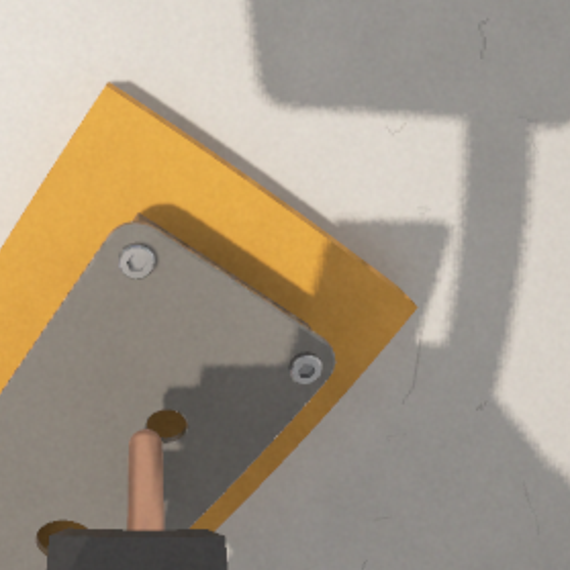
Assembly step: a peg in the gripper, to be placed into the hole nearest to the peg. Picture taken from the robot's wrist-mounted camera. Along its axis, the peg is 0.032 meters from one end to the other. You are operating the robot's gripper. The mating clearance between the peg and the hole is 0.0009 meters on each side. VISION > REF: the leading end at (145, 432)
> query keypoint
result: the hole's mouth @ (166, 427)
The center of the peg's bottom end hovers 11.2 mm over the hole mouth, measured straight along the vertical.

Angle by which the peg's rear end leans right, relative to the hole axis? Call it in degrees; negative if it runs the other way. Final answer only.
-1
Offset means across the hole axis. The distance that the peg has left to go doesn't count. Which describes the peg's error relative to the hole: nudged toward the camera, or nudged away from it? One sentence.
It's nudged toward the camera.
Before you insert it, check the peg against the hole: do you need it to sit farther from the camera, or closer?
Farther
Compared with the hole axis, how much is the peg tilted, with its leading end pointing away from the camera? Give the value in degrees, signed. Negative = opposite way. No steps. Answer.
-21
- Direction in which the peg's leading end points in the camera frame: [0.01, -0.66, 0.75]
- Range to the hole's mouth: 11.4 cm
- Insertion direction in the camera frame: [0.01, -0.34, 0.94]
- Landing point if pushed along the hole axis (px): (144, 393)
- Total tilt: 21 degrees
